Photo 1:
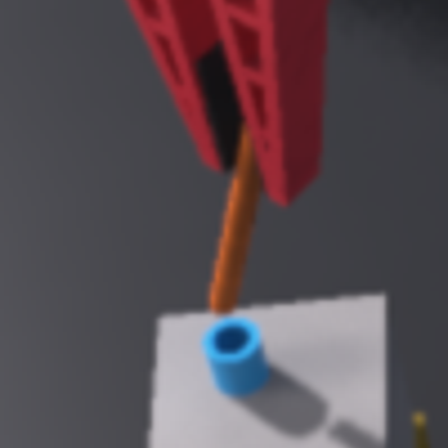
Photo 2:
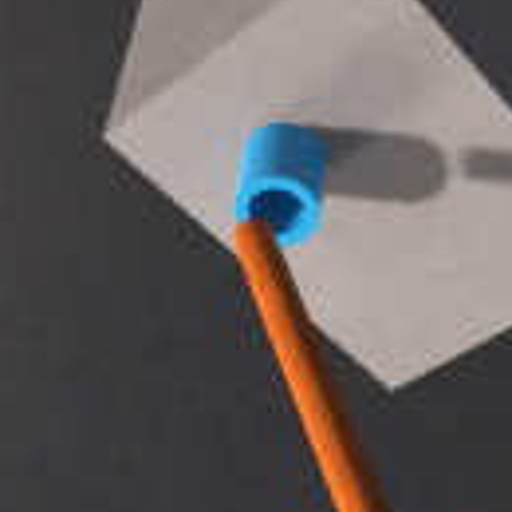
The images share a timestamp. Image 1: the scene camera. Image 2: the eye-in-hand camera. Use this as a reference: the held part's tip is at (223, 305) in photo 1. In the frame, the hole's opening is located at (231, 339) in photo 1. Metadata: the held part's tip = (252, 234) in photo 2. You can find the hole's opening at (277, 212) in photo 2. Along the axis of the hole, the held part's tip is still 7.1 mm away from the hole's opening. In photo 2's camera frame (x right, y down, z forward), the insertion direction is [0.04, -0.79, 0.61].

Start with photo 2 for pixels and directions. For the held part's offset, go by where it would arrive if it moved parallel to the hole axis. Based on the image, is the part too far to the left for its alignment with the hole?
Yes
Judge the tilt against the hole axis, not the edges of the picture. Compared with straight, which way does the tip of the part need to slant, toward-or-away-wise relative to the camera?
Toward the camera
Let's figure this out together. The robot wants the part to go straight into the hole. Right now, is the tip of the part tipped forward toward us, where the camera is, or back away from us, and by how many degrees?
Back away from us, 5 degrees.
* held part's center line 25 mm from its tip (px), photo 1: (235, 246)
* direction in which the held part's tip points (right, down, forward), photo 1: [-0.26, 0.51, 0.82]
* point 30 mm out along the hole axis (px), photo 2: (253, 374)
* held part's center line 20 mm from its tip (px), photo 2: (294, 337)
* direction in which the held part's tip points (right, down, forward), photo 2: [-0.32, -0.75, 0.58]
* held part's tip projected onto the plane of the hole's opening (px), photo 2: (258, 198)
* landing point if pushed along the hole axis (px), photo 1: (229, 327)
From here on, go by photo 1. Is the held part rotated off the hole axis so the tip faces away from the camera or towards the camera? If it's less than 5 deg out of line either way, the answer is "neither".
away
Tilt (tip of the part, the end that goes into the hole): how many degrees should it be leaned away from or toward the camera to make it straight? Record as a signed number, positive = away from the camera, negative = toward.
-17°
